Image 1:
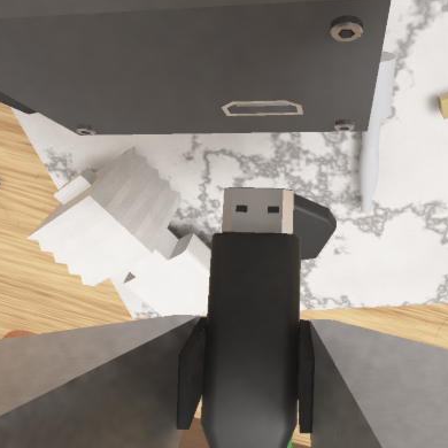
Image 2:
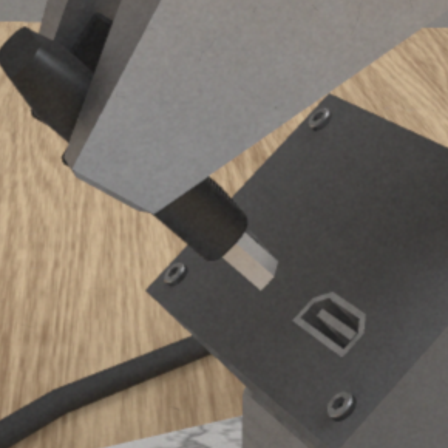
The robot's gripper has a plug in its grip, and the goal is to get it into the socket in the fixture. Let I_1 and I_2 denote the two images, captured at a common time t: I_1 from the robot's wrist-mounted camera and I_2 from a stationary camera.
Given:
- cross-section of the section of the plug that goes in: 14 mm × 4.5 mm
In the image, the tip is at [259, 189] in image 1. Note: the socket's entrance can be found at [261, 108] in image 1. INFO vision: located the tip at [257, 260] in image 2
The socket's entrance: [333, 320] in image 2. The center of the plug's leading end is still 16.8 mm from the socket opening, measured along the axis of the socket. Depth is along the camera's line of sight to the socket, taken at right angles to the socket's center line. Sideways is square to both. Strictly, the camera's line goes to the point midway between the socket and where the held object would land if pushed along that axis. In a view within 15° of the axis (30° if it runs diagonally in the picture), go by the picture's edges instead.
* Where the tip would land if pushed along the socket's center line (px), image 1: [262, 111]
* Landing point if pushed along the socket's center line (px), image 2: [324, 329]
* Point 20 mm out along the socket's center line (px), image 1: [257, 203]
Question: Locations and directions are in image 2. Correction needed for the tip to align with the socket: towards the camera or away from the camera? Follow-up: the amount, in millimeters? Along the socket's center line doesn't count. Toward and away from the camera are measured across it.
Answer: Away, 0.1 mm
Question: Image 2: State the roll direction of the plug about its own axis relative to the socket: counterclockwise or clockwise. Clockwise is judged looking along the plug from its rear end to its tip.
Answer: Clockwise
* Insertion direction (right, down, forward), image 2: [0.58, 0.66, 0.48]
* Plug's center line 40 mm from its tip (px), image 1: [250, 404]
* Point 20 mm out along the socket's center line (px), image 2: [252, 238]
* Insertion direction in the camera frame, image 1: [0.03, -0.97, 0.25]
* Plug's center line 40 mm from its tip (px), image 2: [62, 91]
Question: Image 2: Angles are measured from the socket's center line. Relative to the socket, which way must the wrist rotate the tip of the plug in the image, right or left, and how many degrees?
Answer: Left, 3.7 degrees
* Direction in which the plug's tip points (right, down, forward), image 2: [0.62, 0.61, 0.48]
